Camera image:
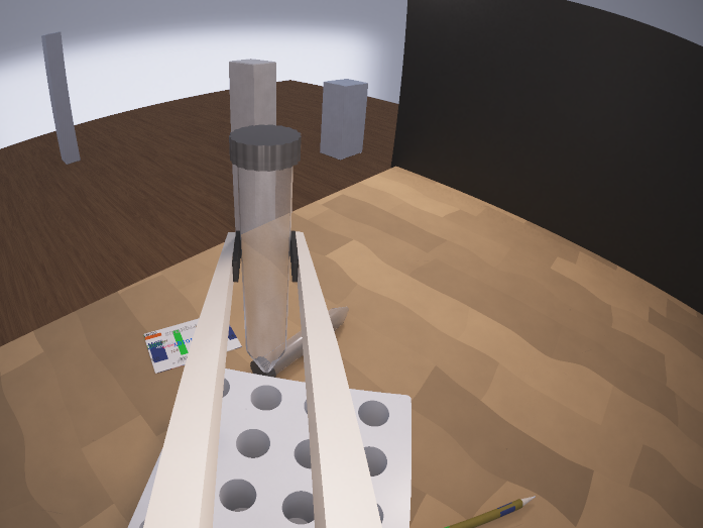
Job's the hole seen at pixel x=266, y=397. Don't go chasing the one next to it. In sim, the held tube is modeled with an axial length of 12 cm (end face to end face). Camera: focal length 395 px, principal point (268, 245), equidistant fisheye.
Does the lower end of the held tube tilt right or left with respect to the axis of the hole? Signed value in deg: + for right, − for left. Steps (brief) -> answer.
Lower end at (266, 368)
50 mm back along its center line: (265, 295)
If it were straight, that would be at (265, 295)
The difference has a component of 0.0 px left
At about 2.34 px/mm, that's 0.0 / 2.34 = 0.0 mm
Its rear end leans asin(0.0 / 50) = 0° that way
Answer: 0

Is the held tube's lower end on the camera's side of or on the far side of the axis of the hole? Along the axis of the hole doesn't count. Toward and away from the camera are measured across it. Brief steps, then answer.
Lower end at (266, 368), hole at (266, 397)
Gap along the axis ≈ 56.0 mm
Pushed straight in, it lands at (266, 424)
Its miss has a component of 26.6 px towards the camera
Scale that way ≈ 1.3 px/mm
Offset = 26.6 / 1.3 = 20.5 mm
Answer: Camera's side
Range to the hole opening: 26.2 cm
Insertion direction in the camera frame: [0.00, 0.83, 0.55]
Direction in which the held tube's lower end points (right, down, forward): [0.00, 0.83, 0.55]
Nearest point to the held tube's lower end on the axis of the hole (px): (265, 339)
